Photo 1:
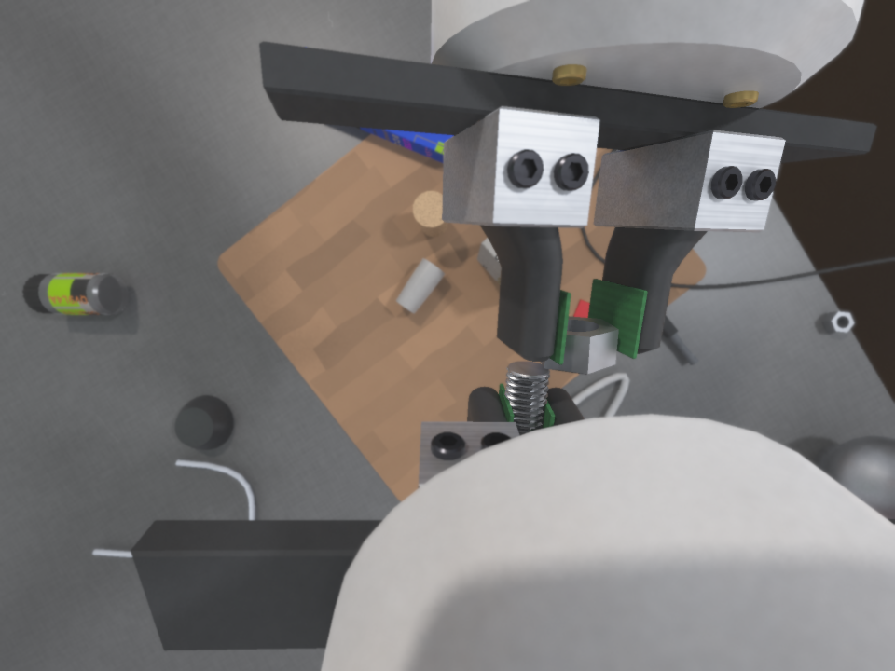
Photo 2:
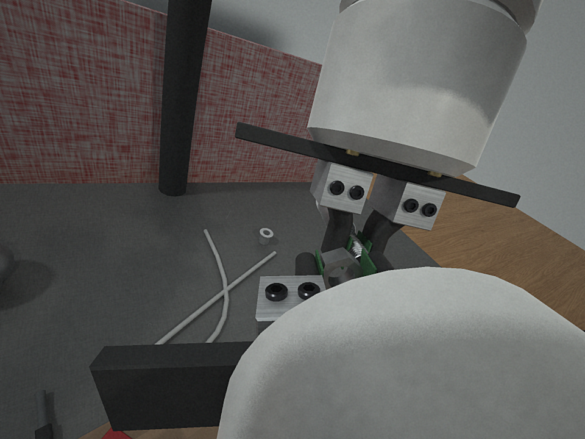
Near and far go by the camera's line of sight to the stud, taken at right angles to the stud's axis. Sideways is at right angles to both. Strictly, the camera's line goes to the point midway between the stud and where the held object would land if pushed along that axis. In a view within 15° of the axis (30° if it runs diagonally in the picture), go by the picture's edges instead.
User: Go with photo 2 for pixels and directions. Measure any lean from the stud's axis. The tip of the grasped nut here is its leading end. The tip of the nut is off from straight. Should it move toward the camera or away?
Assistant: away
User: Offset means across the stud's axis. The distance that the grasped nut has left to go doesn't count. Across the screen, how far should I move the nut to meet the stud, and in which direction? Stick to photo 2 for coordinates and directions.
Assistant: 10.0 mm to the right
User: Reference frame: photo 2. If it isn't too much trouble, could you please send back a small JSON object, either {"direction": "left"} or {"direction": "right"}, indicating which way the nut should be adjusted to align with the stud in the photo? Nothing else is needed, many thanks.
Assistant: {"direction": "right"}
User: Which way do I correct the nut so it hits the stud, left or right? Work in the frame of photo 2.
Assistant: right
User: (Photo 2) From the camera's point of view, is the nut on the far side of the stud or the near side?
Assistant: The near side
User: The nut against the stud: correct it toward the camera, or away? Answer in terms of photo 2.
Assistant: away
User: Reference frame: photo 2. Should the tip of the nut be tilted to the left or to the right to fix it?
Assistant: The tip should be tilted to the right.
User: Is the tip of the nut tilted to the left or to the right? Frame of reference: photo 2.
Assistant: The tip is tilted to the left.
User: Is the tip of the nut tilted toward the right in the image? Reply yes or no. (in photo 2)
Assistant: no
